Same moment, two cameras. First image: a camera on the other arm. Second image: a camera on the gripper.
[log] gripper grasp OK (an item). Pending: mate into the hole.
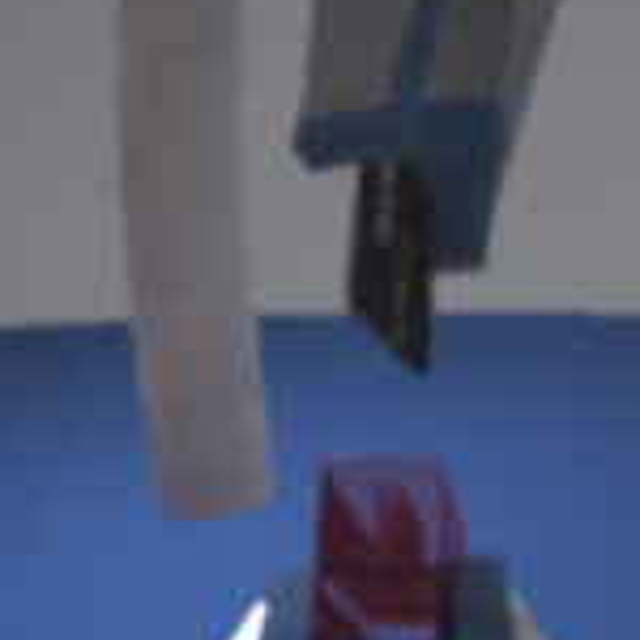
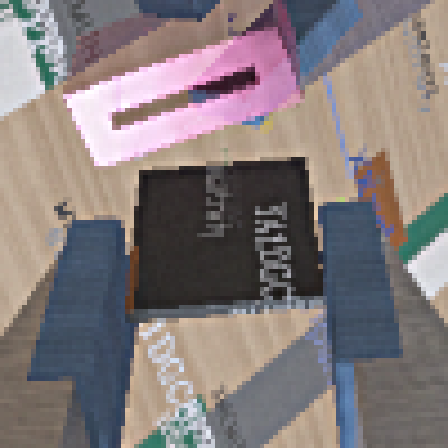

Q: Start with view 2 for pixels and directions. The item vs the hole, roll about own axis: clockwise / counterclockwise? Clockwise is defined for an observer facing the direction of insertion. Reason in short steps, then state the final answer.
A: Across its leading end, its midline runs from (140, 175) to (306, 161)
Matched to the hole, that would run from (146, 193) to (302, 143)
So it's rolled about 15° clockwise
So: clockwise
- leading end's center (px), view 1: (389, 342)
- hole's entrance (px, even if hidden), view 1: (403, 501)
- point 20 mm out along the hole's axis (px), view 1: (409, 369)
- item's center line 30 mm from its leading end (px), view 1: (401, 170)
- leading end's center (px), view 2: (223, 168)
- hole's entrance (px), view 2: (183, 99)
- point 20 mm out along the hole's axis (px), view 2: (179, 164)
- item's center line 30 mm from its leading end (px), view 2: (225, 299)
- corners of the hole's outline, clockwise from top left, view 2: (110, 115), (252, 68), (258, 82), (116, 128)
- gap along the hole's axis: 21.5 mm
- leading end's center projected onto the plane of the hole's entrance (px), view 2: (222, 98)
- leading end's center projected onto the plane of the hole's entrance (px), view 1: (380, 487)
